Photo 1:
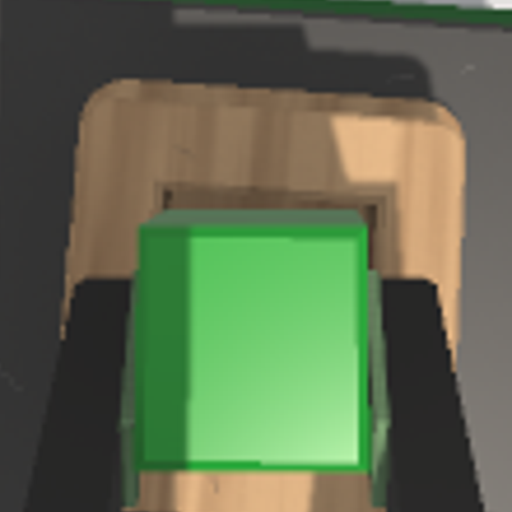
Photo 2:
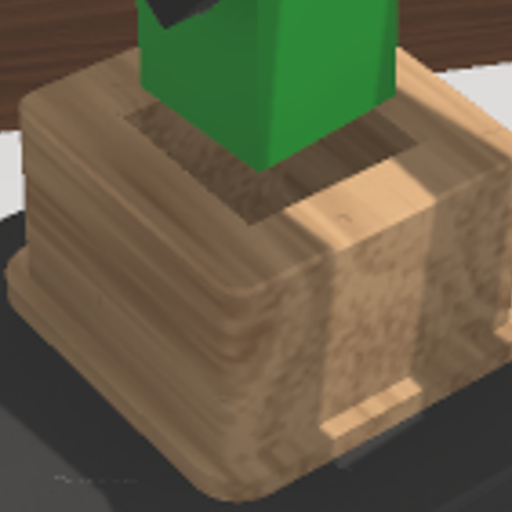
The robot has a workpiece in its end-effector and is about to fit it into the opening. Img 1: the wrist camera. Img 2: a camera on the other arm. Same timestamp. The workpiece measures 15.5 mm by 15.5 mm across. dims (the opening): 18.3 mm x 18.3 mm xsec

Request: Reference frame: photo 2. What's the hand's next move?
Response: Turn the workpiece 4° clockwise, as seen from its back end. Then push it straight in.
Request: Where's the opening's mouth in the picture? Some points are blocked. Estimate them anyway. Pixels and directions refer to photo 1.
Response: [262, 310]
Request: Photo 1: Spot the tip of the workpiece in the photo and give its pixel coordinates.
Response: [262, 305]
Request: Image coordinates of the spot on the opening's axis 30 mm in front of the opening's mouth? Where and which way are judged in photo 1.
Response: [263, 351]
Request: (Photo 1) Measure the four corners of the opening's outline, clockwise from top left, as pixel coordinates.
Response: [162, 189], [377, 204], [365, 434], [144, 418]
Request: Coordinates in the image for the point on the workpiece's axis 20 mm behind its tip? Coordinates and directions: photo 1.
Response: [256, 330]
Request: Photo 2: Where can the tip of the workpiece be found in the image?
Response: [267, 98]
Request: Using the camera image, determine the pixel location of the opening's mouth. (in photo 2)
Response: [271, 123]
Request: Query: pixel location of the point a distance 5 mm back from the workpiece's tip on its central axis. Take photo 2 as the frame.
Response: [267, 52]
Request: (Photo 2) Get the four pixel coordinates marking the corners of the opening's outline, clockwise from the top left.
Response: [124, 109], [290, 36], [420, 137], [251, 218]
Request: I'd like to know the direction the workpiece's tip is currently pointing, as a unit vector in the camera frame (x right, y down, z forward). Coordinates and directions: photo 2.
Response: [-0.02, 0.78, 0.63]
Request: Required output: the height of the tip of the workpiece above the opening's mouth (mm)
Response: 2
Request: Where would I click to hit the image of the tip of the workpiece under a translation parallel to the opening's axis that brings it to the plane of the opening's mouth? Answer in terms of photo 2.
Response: [267, 120]
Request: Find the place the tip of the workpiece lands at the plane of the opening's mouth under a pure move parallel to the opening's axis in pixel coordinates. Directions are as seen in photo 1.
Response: [262, 303]
